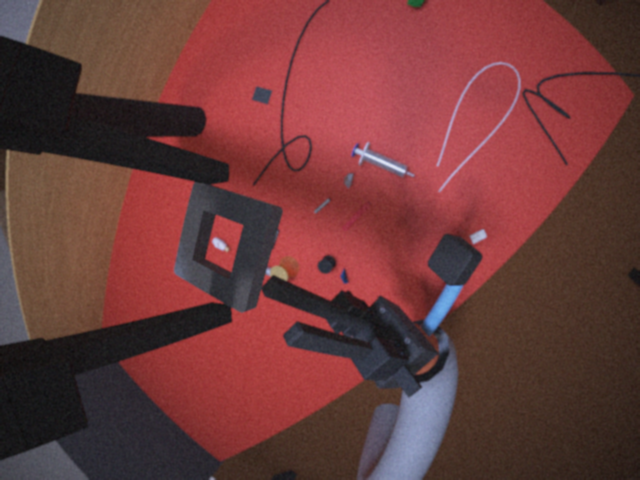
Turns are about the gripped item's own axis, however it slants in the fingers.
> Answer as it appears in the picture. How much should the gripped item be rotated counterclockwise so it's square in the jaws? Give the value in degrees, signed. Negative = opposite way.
19.4
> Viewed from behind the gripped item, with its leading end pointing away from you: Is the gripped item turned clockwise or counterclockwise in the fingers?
clockwise
